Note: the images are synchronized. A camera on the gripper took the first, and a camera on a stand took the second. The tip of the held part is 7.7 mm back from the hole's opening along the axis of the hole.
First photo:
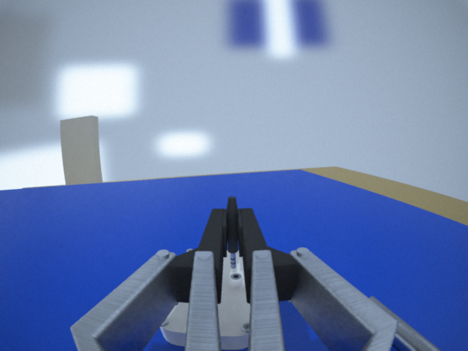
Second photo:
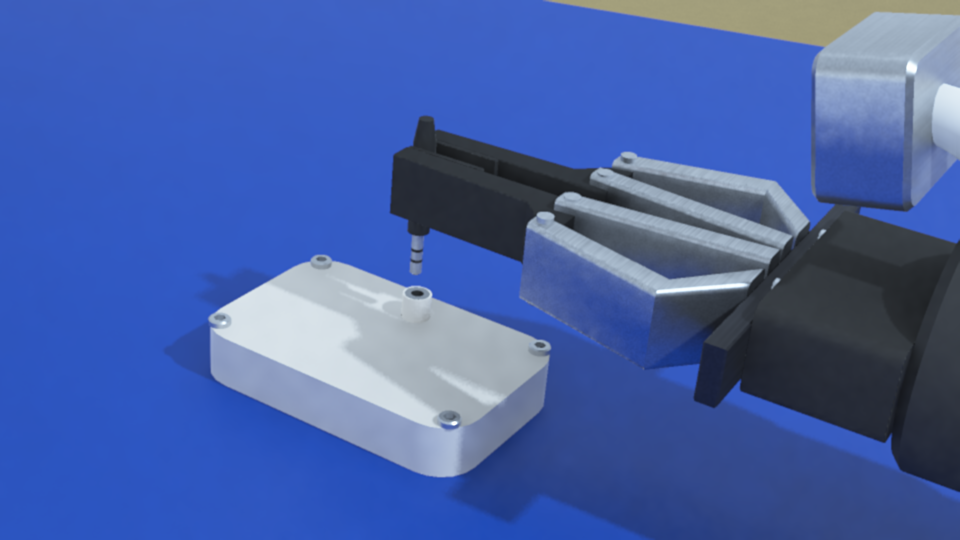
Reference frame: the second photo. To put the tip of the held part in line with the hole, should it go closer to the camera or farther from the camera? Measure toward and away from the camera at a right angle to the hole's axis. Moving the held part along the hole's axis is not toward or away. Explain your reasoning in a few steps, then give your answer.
The second photo: leading end at (415, 273), hole at (417, 293)
The first photo: leading end at (233, 267), hole at (236, 276)
Let g be the gap along the axis, d the offset away from the second photo's camera, and s the offset to the right in the second photo
s ≈ -1.0 mm
In the second photo it looks 6.0 mm out along the axis: 0.87 g + 0.49 d = 6.0
In the first photo it looks -1.8 mm across the axis (right is positive): 0.85 d + 0.52 s = -1.8
Solving: g = 7.7 mm, d = -1.5 mm
=> farther
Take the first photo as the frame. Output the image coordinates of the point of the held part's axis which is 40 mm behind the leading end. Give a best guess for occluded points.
(232, 212)
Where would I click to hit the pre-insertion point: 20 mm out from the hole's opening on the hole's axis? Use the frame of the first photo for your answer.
(235, 252)
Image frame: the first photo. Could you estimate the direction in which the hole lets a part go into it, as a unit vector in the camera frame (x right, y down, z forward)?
[0.01, 0.98, 0.20]
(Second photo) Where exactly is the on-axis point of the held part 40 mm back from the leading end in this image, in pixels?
(424, 149)
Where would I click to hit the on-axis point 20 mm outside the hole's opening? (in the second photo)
(421, 234)
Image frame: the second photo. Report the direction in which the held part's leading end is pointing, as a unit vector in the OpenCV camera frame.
[-0.08, 0.88, 0.47]
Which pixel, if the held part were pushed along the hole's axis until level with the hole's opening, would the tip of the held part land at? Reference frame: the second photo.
(413, 295)
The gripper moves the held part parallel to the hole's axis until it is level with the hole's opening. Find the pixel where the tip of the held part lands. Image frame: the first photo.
(233, 276)
